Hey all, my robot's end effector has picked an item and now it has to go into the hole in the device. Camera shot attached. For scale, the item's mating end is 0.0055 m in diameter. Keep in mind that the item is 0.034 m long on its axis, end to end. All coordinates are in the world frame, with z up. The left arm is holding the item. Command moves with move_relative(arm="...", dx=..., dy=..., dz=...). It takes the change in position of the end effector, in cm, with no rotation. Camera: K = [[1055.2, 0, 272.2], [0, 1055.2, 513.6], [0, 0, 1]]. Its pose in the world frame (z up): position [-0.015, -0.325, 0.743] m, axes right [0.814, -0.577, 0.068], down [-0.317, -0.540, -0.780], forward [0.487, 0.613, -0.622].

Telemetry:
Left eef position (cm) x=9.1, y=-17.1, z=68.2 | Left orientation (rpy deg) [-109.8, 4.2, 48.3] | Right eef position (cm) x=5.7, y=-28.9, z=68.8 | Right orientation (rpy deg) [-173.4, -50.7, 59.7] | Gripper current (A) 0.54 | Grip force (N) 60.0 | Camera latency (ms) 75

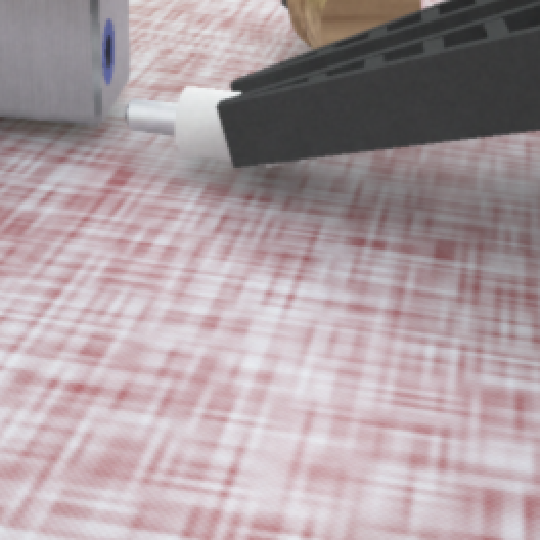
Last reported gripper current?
0.54 A
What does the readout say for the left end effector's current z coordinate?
68.2 cm
